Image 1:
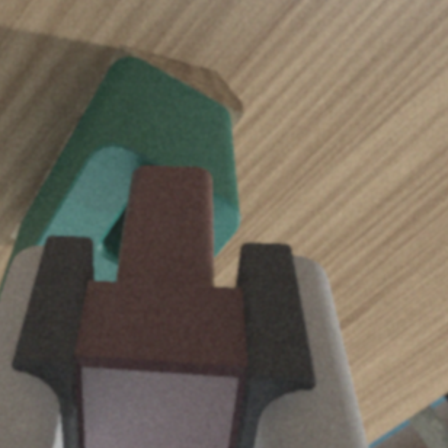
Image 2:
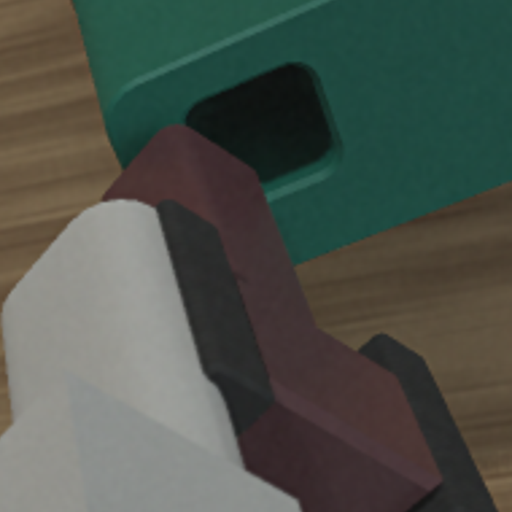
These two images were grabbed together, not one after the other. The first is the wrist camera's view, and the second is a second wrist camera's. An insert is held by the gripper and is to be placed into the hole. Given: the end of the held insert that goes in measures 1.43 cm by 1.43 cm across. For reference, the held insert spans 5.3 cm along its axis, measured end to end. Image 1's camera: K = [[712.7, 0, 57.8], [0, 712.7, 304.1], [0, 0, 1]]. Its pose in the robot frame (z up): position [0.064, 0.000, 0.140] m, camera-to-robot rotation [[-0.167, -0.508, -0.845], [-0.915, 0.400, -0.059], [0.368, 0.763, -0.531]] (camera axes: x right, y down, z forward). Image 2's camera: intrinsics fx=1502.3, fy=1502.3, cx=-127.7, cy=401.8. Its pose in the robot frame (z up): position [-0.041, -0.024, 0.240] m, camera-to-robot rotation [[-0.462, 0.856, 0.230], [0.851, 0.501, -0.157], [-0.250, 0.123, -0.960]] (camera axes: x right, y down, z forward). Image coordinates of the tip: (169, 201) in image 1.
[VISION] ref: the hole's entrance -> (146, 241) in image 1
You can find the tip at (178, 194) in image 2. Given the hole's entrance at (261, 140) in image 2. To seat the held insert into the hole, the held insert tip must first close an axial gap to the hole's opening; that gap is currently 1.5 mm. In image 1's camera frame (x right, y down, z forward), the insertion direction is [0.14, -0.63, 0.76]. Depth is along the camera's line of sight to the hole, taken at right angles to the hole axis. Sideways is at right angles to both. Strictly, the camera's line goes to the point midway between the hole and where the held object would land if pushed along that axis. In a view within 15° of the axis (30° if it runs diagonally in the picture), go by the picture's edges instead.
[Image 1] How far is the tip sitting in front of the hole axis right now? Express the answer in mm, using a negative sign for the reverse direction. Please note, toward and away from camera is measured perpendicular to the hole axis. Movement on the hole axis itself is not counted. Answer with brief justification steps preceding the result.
Image 1: tip at (169, 201), hole at (146, 241)
Image 2: tip at (178, 194), hole at (261, 140)
Let g be the gap along the axis, d the offset away from image 1's camera, and s the offset to the right in image 1
s ≈ 3.7 mm
In image 1 it looks -7.5 mm out along the axis: 0.57 g + 0.82 d - 0.02 s = -7.5
In image 2 it looks 1.8 mm out along the axis: 0.52 g - 0.39 d - 0.76 s = 1.8
Solving: g = 1.4 mm, d = -10.0 mm
So: 10.0
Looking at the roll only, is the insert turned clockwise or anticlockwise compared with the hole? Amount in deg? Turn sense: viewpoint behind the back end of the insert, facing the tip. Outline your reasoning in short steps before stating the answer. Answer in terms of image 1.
Across its tip, its midline runs from (130, 200) to (210, 202)
Matched to the hole, that would run from (135, 183) to (203, 219)
So it's rolled about 30° anticlockwise
So: Anticlockwise, 30 degrees
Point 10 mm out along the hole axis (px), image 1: (144, 272)
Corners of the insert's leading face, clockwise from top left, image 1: (130, 165), (213, 167), (207, 236), (129, 233)
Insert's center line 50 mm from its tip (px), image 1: (157, 405)
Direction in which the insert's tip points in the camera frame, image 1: [0.15, -0.63, 0.76]
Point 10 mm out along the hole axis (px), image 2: (280, 185)
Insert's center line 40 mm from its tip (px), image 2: (247, 415)
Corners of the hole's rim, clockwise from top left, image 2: (178, 114), (305, 59), (343, 166), (220, 215)
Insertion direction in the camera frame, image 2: [0.00, -0.61, 0.79]
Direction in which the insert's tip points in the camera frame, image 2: [0.00, -0.62, 0.78]
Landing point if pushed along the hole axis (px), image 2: (176, 187)
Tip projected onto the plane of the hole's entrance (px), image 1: (170, 197)
